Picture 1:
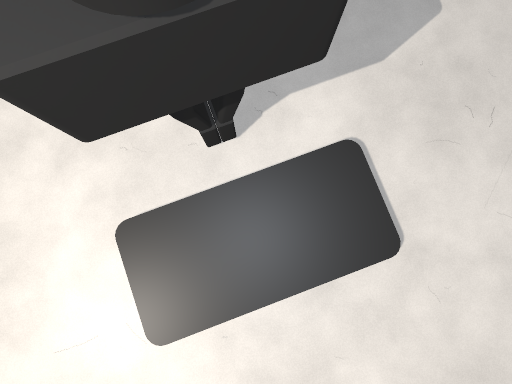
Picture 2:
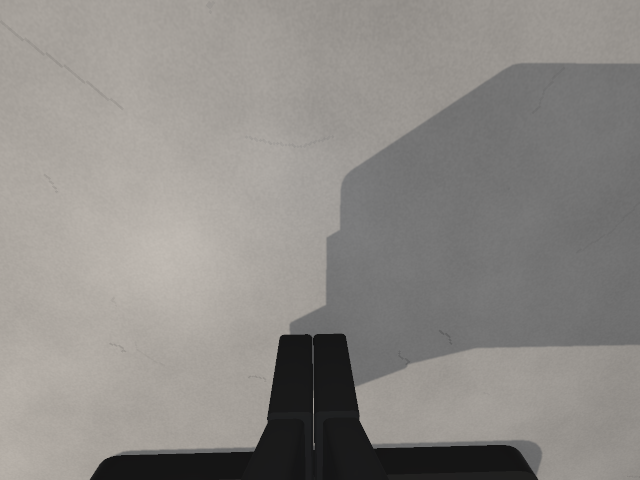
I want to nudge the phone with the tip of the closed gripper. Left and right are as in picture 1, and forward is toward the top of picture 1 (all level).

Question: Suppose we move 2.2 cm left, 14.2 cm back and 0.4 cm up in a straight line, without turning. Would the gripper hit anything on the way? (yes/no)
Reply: yes
